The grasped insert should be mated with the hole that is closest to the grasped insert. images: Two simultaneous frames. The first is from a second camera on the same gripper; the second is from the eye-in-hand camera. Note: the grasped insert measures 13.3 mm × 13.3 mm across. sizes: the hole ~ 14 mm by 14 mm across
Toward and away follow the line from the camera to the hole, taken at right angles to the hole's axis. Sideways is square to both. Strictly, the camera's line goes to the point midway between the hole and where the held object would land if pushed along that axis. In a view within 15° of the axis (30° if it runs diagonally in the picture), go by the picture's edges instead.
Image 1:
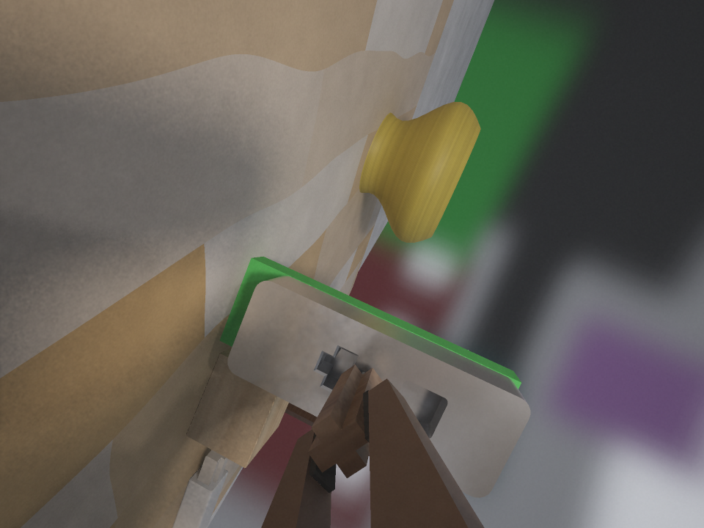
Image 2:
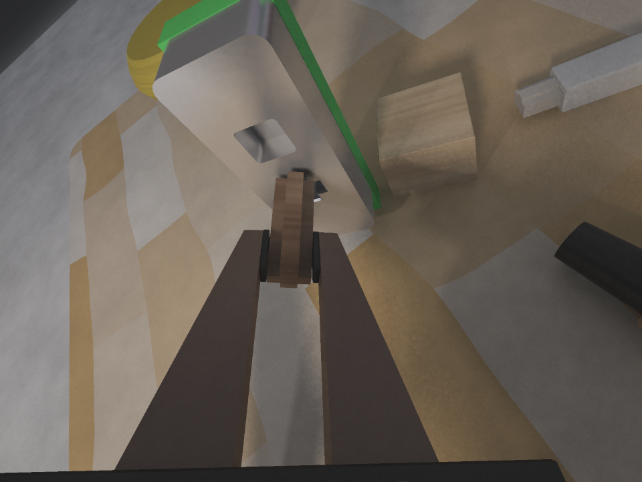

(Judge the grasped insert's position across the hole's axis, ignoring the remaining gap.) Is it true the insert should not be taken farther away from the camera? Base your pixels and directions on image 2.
No
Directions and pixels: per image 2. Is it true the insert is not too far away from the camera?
Yes
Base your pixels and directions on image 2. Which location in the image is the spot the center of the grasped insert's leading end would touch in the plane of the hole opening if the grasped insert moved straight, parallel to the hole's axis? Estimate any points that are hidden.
[295, 178]
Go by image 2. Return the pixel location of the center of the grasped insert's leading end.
[295, 184]
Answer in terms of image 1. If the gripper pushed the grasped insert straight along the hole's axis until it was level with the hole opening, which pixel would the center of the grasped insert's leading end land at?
[362, 383]
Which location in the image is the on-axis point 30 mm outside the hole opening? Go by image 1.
[312, 414]
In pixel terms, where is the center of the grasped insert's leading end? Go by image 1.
[361, 386]
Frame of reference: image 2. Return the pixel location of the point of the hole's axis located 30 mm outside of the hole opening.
[304, 264]
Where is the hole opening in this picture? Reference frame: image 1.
[338, 371]
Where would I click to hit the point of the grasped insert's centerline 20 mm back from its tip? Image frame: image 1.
[350, 414]
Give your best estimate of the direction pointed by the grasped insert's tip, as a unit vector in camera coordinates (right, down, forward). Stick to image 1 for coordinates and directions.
[0.16, -0.04, 0.99]
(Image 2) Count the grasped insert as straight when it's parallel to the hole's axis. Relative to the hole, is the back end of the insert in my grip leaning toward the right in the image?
No
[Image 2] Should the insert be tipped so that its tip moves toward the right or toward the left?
Its tip should move toward the left.
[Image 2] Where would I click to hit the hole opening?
[305, 191]
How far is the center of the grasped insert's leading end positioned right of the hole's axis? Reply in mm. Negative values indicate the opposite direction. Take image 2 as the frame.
-4
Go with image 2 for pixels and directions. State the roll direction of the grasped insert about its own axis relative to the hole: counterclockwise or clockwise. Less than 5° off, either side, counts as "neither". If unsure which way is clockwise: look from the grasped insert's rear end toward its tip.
Clockwise
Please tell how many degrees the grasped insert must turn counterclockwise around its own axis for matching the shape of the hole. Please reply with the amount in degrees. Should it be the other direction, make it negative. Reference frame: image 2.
29.5
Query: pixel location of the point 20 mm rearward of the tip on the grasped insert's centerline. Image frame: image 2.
[291, 233]
